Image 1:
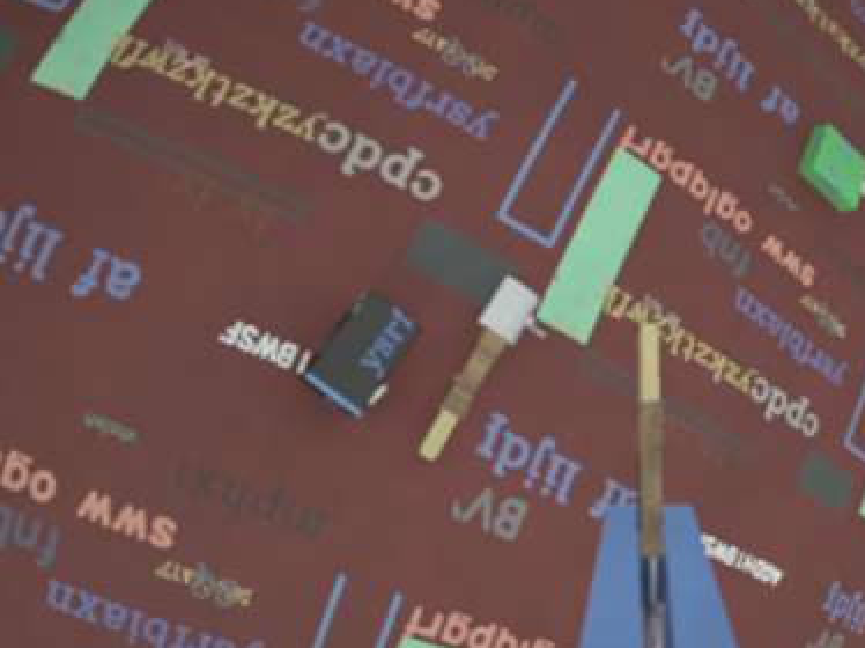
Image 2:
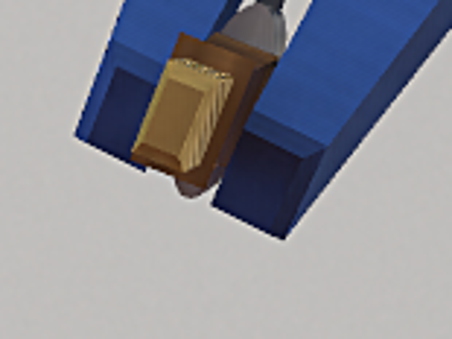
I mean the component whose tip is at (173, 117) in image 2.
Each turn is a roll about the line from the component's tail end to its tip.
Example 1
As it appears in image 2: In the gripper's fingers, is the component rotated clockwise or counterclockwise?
Counterclockwise

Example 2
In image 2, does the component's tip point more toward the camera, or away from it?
Toward
